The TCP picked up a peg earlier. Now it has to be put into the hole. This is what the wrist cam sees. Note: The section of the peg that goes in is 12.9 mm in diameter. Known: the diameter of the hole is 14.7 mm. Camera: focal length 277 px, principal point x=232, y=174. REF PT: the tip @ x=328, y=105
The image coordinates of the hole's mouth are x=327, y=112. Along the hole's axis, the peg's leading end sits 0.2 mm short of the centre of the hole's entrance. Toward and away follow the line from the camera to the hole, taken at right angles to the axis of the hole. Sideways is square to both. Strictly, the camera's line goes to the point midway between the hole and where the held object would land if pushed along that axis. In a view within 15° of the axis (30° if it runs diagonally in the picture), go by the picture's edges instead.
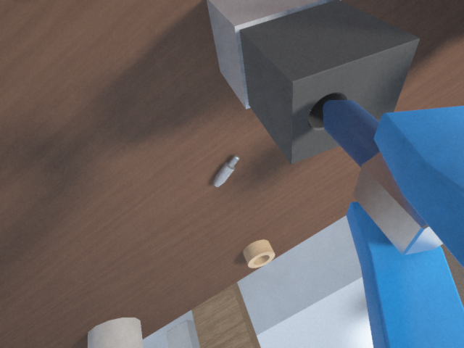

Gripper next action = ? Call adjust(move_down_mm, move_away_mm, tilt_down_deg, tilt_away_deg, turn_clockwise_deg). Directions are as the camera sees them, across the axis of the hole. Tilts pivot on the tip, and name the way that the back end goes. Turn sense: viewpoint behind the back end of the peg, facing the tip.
adjust(1.8, 2.8, 0, 0, 0)
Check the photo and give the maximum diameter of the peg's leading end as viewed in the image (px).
12 px
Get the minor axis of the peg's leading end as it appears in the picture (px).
7 px
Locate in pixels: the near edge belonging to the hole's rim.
x=317, y=103
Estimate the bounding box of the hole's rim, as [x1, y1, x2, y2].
[309, 93, 345, 129]
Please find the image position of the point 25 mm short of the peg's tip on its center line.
x=375, y=149
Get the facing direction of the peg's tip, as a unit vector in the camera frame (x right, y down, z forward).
[-0.33, -0.68, 0.65]
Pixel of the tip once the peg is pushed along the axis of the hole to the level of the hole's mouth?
x=327, y=105
